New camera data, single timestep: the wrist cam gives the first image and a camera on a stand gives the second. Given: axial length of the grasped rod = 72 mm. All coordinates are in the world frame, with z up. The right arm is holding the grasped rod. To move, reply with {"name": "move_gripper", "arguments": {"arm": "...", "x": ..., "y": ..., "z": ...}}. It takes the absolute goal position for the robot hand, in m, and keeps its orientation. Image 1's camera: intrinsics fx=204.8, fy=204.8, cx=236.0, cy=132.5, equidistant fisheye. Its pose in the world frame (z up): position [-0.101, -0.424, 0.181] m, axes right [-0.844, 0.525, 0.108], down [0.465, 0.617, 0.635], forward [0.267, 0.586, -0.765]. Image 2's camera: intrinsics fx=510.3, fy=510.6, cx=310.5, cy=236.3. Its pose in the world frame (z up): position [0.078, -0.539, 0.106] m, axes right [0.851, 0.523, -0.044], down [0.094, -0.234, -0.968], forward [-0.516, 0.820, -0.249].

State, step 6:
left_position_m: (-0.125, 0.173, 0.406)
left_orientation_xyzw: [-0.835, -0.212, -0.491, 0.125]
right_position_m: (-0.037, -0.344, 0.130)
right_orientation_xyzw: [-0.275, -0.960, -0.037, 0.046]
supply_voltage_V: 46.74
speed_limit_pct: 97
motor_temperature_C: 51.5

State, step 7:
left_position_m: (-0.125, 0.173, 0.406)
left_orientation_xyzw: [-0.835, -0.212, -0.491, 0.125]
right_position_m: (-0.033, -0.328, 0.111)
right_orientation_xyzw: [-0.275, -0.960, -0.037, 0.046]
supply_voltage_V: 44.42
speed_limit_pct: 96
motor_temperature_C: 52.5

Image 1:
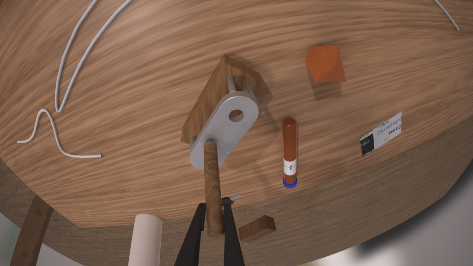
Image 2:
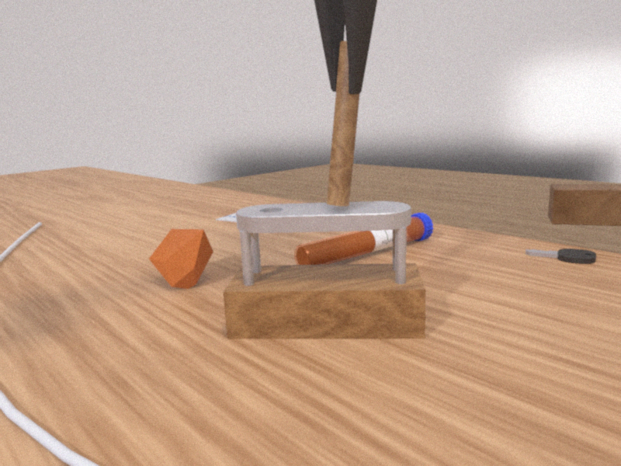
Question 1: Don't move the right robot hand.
{"name": "move_gripper", "arguments": {"arm": "right", "x": -0.033, "y": -0.328, "z": 0.111}}
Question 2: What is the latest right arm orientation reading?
[-0.275, -0.960, -0.037, 0.046]
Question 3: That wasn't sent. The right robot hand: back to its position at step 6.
{"name": "move_gripper", "arguments": {"arm": "right", "x": -0.037, "y": -0.344, "z": 0.130}}
